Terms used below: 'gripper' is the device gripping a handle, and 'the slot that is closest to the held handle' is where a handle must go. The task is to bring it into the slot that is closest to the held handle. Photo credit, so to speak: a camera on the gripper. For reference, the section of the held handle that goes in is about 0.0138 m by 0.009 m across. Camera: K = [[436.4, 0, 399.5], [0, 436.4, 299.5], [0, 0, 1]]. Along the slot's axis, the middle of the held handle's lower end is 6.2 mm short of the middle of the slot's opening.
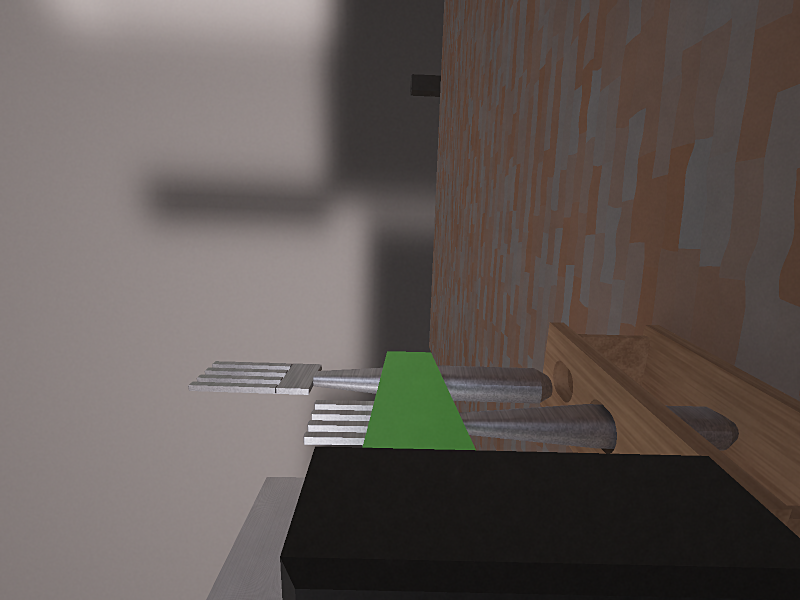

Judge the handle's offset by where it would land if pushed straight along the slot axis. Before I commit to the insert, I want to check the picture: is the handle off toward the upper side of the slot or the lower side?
It's off toward the lower side in the picture.

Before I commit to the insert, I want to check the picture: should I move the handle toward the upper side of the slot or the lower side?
Move it toward the upper side in the picture.

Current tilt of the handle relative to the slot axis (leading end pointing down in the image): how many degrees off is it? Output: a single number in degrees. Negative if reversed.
+0.5
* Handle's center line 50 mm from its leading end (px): [392, 381]
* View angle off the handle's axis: 73.8°

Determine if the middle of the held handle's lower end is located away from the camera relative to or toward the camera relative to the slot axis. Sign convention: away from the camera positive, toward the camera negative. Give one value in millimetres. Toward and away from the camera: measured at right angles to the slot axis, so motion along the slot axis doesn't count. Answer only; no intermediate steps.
-3.9

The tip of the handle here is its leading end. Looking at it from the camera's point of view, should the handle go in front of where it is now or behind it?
behind
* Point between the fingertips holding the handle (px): [408, 375]
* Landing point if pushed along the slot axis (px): [567, 386]

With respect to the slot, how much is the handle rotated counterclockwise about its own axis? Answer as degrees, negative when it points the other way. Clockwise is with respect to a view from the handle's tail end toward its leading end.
-0.1

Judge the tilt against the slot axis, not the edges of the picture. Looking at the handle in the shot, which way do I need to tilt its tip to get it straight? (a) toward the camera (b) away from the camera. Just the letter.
b
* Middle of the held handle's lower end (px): [548, 385]
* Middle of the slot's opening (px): [562, 381]

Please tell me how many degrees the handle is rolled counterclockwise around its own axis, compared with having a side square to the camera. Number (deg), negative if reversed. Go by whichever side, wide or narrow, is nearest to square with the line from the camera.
-26.2
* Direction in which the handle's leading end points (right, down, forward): [1.00, 0.02, -0.04]
